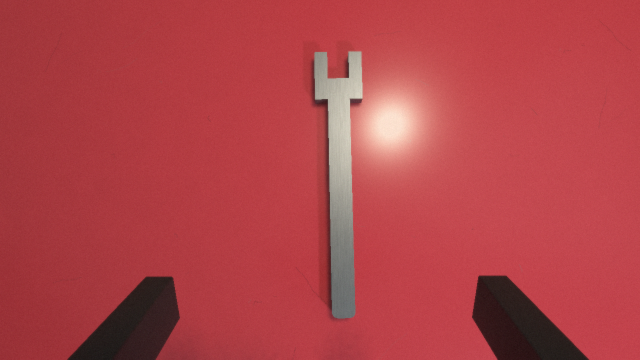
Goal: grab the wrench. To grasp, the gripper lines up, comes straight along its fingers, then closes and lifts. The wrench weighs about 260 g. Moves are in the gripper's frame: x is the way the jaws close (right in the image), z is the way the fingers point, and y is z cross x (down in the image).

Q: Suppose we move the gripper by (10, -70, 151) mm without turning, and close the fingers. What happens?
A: The fingers miss it, and close on air.
